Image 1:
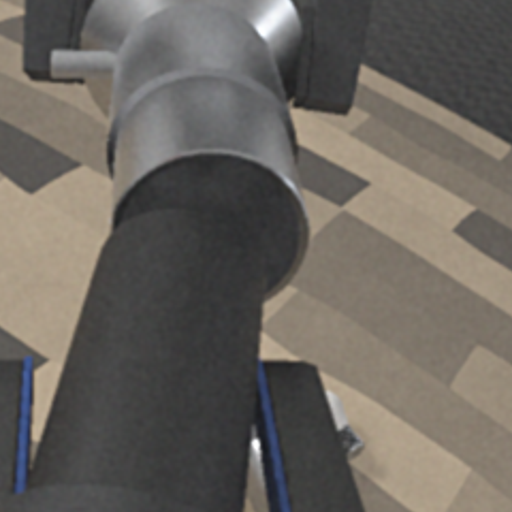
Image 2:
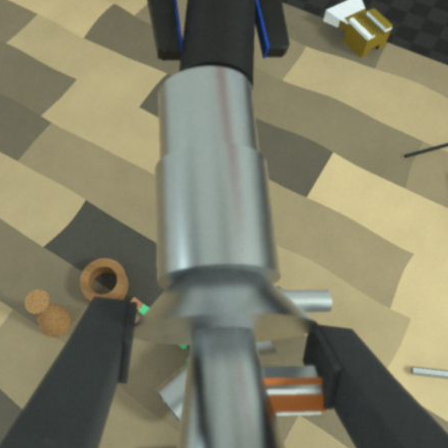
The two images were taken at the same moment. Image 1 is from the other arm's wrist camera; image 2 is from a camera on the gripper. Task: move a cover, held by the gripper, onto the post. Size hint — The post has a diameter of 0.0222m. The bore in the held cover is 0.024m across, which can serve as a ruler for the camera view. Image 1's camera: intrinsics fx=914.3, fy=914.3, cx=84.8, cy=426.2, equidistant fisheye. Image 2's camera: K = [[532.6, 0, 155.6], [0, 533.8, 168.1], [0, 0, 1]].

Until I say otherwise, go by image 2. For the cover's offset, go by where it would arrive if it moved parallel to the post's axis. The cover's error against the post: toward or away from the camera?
Toward
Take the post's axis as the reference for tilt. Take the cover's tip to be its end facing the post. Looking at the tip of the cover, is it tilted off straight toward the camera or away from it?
Toward
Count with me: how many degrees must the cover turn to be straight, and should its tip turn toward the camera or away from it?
2.7 degrees, away from the camera.
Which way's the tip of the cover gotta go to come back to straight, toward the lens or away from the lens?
Away
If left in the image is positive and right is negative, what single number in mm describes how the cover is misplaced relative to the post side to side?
+2.8 mm
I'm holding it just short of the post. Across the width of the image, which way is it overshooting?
To the left.
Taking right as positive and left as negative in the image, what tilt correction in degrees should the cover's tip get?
7.5°
